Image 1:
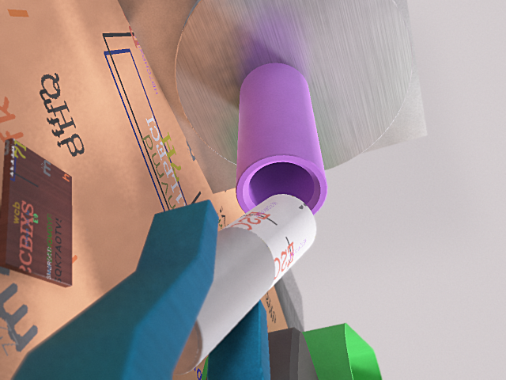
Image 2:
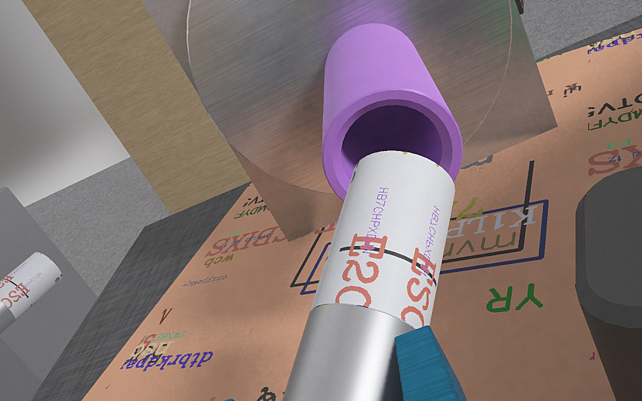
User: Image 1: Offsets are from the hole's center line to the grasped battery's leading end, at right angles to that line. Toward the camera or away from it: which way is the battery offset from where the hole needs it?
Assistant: Away
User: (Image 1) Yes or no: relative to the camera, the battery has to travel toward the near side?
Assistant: Yes
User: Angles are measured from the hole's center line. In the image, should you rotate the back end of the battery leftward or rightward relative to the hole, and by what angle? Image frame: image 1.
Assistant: Rightward, 24°
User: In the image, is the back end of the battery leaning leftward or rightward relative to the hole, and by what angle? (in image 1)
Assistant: Leftward, 24°
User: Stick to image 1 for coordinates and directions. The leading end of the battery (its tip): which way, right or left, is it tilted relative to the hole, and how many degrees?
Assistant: Right, 24°
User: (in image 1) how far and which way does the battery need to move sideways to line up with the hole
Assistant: 0.7 mm left
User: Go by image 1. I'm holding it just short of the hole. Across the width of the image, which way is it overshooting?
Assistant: To the right.
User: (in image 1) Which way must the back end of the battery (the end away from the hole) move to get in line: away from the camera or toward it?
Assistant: Away from the camera
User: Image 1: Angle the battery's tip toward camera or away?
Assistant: toward
